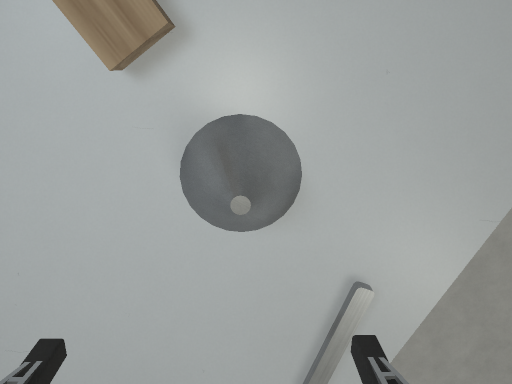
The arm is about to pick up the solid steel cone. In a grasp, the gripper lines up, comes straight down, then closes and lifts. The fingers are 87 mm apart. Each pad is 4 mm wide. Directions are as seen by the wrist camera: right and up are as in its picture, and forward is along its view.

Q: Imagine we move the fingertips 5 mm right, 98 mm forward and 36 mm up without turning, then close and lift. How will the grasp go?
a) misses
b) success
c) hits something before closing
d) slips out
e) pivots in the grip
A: d

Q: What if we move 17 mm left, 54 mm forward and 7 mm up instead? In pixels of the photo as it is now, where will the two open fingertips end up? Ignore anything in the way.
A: [86, 282] and [283, 281]

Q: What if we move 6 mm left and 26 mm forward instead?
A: [85, 318] and [318, 316]
